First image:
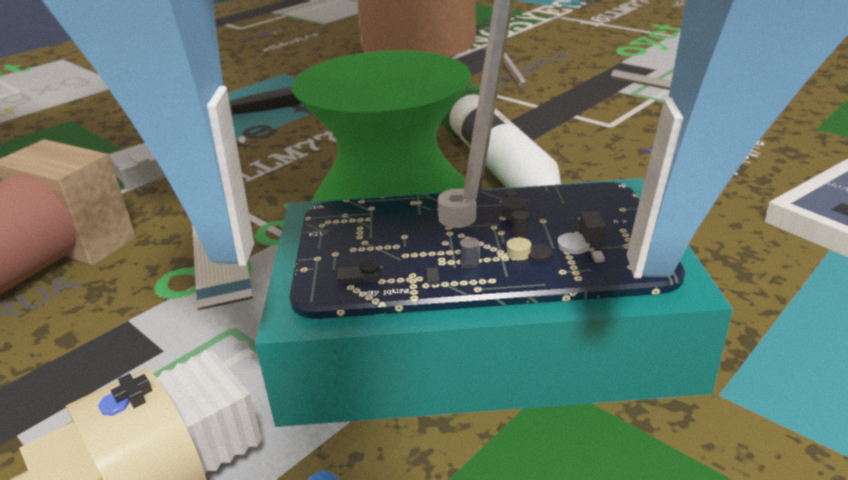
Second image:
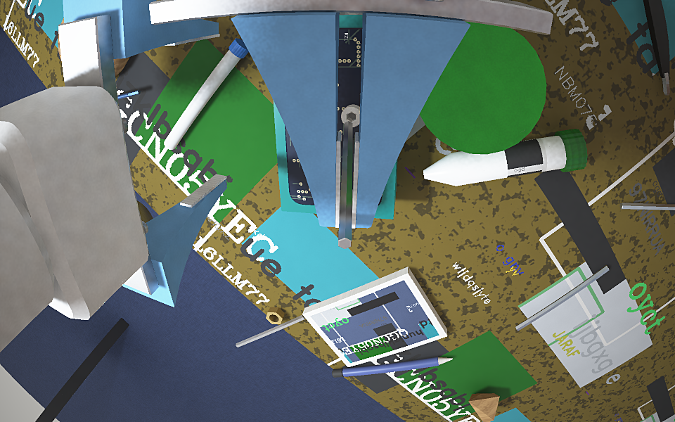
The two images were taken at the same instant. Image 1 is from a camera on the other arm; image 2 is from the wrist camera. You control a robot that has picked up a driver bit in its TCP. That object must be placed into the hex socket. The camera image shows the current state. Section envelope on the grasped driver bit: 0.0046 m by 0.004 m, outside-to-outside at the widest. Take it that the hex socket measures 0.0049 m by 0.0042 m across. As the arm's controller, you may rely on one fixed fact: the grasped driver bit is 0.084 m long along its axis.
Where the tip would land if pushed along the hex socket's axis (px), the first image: [471, 198]
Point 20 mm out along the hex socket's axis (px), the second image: [344, 126]
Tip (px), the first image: [471, 196]
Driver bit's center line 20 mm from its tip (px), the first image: [483, 123]
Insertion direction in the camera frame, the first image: [0.05, 0.84, 0.54]
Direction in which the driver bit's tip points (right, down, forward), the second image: [0.04, -0.61, 0.79]
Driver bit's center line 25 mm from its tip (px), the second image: [347, 149]
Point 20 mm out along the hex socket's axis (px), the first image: [454, 128]
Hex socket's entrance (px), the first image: [456, 197]
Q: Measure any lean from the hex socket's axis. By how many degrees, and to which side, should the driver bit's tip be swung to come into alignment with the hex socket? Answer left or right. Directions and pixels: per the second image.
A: 9 degrees, right
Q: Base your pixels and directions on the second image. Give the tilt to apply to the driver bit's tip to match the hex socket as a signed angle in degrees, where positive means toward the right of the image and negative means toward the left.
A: +9°
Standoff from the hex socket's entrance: 1 mm
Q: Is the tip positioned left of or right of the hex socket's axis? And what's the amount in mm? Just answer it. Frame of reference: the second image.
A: Left, 1 mm
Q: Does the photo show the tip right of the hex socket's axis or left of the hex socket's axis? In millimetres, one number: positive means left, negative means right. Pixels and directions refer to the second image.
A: 1
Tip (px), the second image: [348, 125]
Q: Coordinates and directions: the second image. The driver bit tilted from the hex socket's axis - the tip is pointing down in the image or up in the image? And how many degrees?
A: Up, 11°
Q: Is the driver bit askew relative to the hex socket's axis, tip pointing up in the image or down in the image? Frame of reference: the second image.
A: Up
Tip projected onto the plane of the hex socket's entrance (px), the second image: [348, 124]
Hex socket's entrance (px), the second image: [351, 117]
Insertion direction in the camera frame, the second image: [0.19, -0.44, 0.88]
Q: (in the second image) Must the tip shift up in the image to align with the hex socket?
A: Yes
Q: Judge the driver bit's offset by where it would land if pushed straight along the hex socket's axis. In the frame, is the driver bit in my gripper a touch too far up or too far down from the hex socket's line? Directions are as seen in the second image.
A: down
